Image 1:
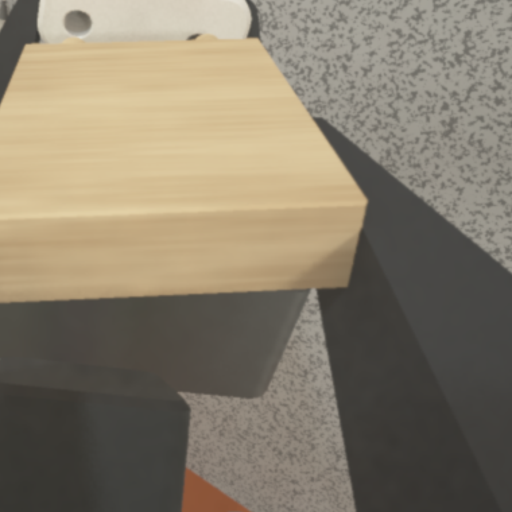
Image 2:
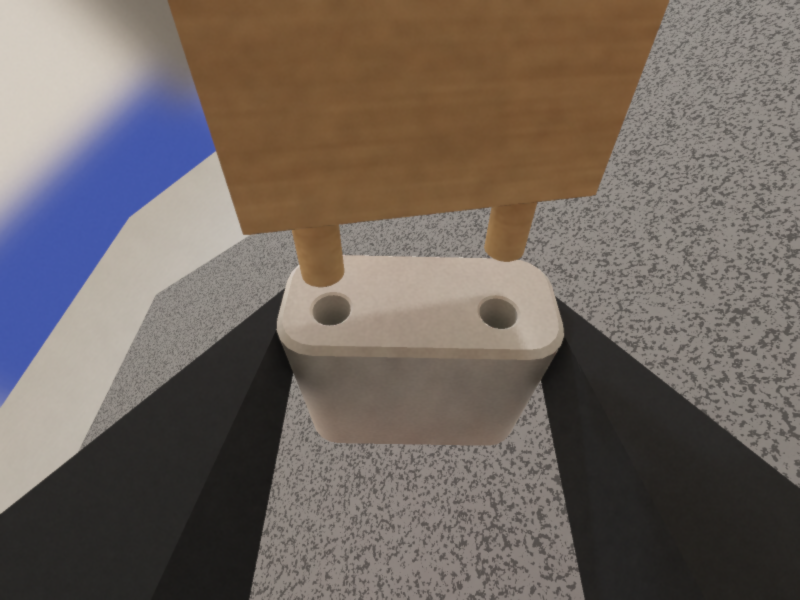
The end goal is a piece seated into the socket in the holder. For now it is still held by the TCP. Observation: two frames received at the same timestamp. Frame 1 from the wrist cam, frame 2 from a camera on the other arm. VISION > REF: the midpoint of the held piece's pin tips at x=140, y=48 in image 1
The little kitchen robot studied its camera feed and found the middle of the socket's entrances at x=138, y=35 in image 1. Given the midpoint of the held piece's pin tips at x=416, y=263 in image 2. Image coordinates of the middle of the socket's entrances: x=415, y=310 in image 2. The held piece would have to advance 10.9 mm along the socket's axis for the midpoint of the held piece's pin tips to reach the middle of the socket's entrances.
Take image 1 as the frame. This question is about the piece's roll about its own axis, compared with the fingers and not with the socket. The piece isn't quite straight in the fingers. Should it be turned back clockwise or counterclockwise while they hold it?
It should be turned back clockwise, 2 degrees.
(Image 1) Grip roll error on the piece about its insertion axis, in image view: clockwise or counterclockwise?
counterclockwise
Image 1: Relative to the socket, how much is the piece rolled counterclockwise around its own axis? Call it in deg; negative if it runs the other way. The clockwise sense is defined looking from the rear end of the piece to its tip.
13
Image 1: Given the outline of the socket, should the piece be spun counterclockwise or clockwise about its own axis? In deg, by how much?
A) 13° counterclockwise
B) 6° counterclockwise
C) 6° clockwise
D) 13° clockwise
D
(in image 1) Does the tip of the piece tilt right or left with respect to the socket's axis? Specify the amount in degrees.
1° left
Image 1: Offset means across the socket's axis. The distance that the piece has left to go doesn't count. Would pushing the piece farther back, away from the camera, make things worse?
No
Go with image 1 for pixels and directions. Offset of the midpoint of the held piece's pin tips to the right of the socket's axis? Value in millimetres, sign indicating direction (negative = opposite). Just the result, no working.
0
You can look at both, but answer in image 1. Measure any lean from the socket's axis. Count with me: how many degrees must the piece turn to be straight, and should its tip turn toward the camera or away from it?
6 degrees, toward the camera.
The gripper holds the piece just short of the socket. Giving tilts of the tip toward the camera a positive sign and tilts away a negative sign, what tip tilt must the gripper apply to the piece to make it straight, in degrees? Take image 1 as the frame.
+6°
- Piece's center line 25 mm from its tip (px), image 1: x=145, y=92
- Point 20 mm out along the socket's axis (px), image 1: x=140, y=73
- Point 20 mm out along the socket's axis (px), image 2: x=419, y=230
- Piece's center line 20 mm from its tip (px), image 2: x=421, y=151
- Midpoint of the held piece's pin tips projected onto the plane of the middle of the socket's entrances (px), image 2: x=414, y=302
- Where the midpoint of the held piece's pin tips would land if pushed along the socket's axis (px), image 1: x=139, y=29
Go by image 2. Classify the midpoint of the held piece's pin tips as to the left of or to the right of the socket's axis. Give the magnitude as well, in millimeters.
0 mm
